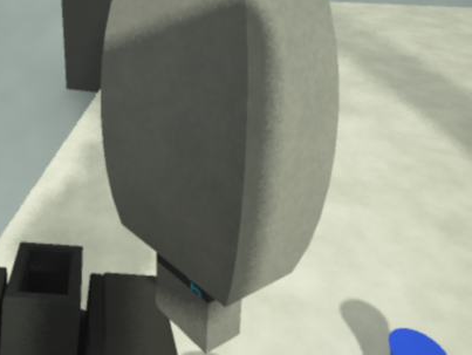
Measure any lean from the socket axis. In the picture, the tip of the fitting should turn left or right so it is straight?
left
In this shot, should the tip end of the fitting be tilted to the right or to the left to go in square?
It should be tilted to the left.
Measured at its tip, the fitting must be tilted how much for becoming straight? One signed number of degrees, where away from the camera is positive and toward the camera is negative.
-2°
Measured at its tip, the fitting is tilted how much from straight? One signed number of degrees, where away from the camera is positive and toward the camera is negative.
+2°
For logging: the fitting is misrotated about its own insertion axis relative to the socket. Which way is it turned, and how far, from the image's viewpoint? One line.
counterclockwise 30 degrees
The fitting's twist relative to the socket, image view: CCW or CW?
CCW
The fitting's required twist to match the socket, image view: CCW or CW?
CW
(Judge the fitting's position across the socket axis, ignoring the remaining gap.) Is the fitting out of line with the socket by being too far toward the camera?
Yes
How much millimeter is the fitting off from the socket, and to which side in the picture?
22 mm to the right
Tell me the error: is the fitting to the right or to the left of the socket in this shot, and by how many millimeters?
To the right, 22 millimeters
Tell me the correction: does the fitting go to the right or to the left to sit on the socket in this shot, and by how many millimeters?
To the left, 22 millimeters
